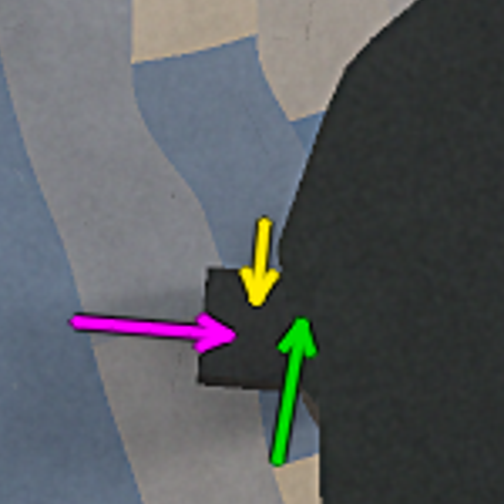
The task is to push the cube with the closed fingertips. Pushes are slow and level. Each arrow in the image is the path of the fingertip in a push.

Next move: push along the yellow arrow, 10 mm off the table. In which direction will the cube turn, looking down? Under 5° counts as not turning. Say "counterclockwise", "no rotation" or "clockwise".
no rotation
